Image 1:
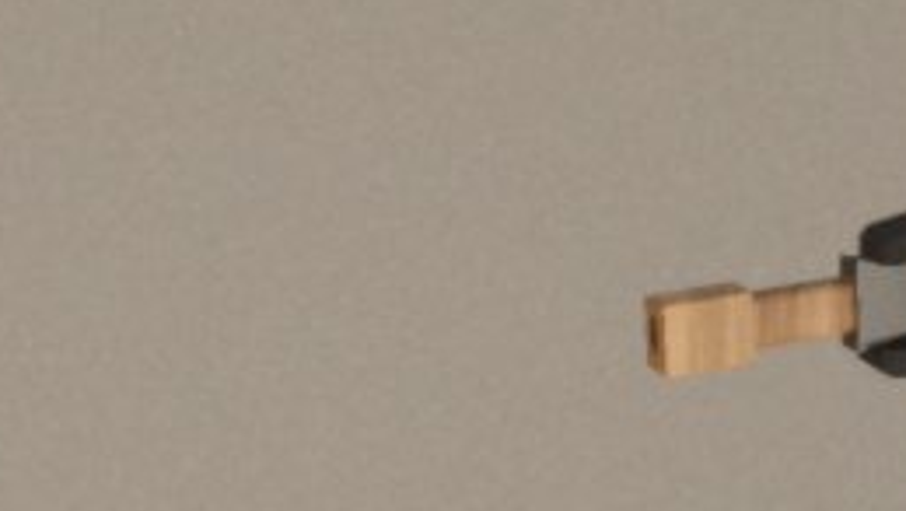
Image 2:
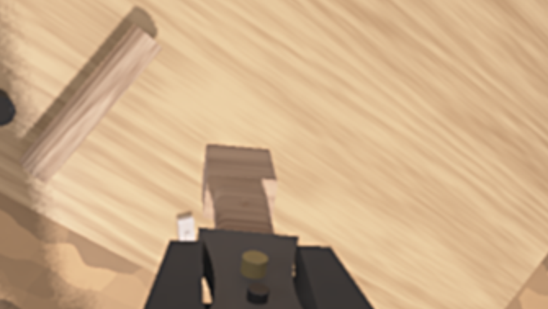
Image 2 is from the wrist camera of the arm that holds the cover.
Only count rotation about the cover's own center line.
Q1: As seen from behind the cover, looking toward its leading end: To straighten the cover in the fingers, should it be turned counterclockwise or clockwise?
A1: Counterclockwise

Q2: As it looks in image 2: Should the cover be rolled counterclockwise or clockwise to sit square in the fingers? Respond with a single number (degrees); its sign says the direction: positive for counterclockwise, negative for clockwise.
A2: +3

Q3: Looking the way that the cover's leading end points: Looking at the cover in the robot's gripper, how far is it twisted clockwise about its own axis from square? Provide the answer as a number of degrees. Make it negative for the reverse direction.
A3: +3
